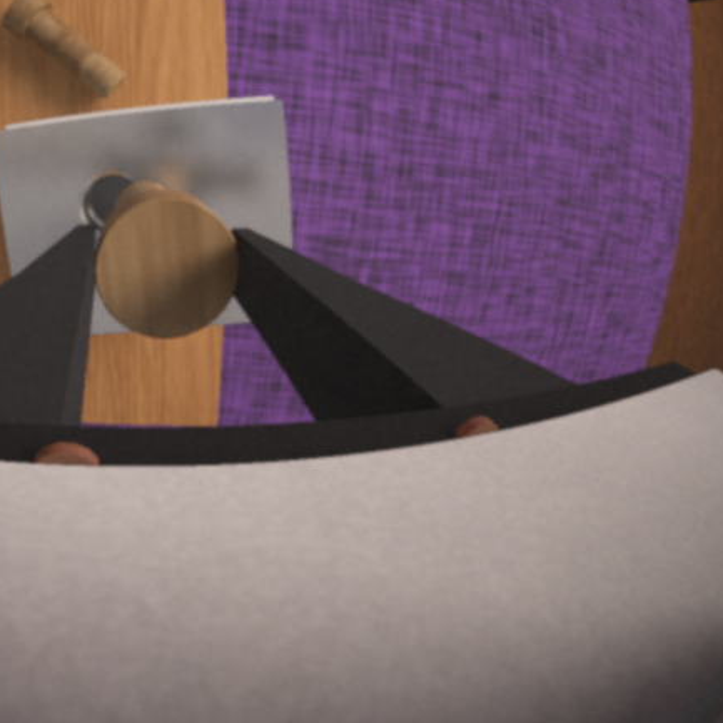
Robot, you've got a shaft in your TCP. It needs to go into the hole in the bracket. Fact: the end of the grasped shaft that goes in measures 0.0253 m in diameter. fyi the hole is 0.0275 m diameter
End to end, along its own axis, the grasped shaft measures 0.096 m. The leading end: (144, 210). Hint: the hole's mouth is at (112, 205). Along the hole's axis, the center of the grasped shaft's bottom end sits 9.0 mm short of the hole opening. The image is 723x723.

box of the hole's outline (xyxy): [82, 174, 143, 235]
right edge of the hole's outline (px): (143, 206)
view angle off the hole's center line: 10 degrees
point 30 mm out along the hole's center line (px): (104, 216)
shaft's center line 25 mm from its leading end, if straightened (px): (141, 220)
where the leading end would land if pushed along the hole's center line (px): (145, 207)
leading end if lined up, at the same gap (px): (110, 208)

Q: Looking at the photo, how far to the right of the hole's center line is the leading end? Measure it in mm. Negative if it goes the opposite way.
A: 14.6

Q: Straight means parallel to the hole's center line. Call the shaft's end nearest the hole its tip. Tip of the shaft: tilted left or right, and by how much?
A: Left by 6°

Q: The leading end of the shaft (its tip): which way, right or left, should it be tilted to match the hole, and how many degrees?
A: Right, 6°
